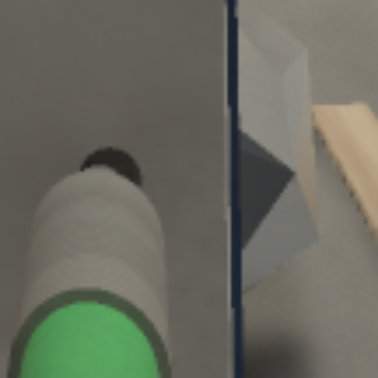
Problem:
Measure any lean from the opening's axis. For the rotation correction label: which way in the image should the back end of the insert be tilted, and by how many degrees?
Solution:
Right, 2°

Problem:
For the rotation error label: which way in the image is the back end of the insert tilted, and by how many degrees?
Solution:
Left, 2°

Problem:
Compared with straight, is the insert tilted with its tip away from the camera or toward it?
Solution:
It's tilted with its tip away from the camera.

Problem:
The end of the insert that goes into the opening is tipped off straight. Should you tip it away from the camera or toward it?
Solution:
toward

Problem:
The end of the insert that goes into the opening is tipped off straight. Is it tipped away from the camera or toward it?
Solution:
away

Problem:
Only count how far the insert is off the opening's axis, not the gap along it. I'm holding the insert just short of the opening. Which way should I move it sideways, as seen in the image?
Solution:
Right.

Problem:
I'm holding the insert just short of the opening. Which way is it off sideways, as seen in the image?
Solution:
Left.
